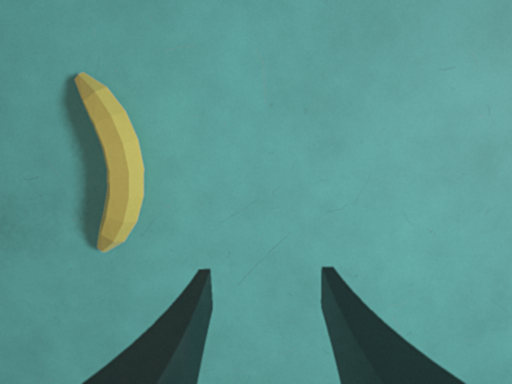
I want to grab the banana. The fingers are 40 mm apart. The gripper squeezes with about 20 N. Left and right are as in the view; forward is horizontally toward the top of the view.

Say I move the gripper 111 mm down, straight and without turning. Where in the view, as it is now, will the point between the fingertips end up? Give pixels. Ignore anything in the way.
(264, 204)

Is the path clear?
Yes.
